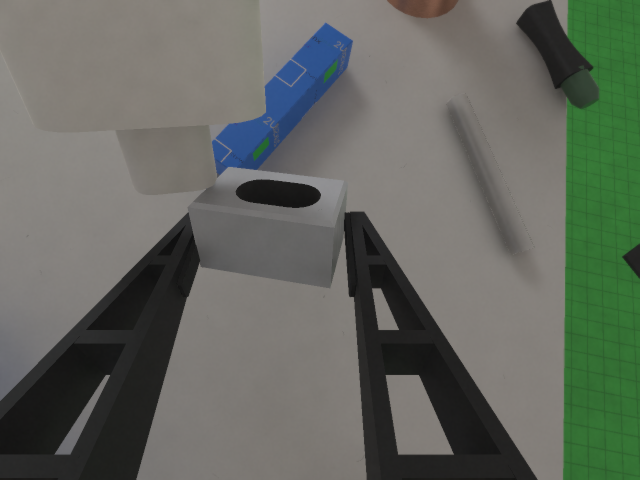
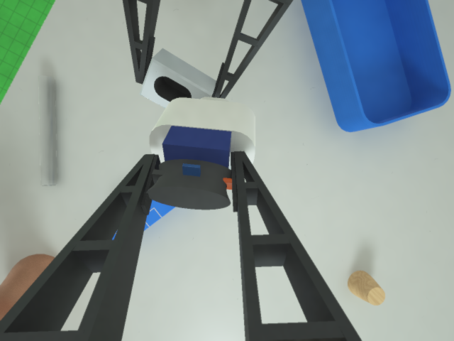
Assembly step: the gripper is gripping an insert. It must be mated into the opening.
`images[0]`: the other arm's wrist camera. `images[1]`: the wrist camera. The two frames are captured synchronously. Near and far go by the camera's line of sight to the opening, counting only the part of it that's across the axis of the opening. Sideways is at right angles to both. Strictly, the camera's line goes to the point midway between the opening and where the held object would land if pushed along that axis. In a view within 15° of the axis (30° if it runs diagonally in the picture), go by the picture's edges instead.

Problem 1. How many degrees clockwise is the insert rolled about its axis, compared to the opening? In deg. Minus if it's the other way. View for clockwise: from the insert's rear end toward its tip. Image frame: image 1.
-27
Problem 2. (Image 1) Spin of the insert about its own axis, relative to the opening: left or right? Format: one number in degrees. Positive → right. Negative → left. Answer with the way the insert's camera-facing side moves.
27
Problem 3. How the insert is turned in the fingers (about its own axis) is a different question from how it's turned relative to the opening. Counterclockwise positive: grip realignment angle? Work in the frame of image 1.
+4°
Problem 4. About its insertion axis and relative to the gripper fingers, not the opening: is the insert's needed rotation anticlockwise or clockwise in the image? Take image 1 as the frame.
anticlockwise
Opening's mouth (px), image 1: [278, 192]
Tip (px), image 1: [176, 183]
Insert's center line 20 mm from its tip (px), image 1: [160, 111]
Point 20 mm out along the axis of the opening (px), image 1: [275, 125]
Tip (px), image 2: [214, 105]
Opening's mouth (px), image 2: [172, 92]
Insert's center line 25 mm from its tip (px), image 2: [209, 125]
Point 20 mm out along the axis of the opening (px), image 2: [164, 106]
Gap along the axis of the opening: 3.3 mm
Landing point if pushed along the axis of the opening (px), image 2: [215, 103]
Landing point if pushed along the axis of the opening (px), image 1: [179, 194]
